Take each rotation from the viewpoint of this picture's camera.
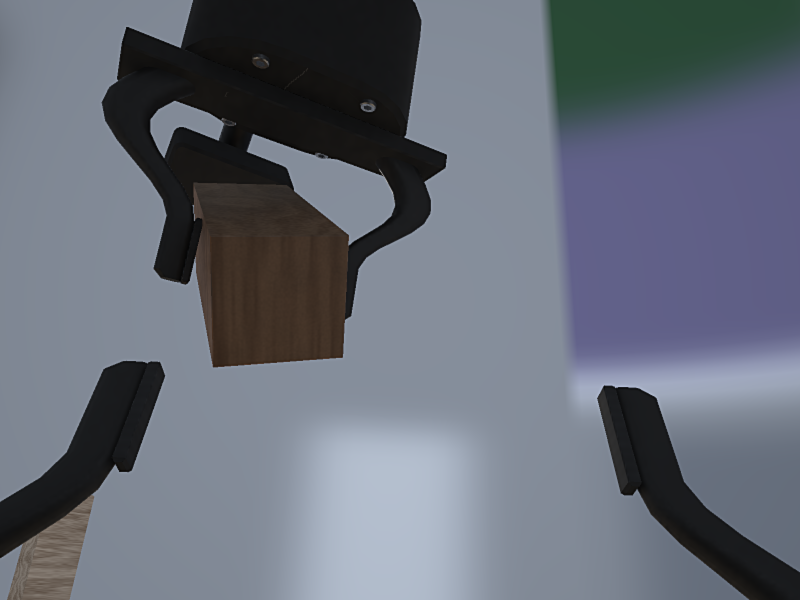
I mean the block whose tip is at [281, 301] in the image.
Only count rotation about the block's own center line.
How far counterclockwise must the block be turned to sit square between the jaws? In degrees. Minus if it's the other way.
-17

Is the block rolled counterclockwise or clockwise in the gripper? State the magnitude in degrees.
17° counterclockwise
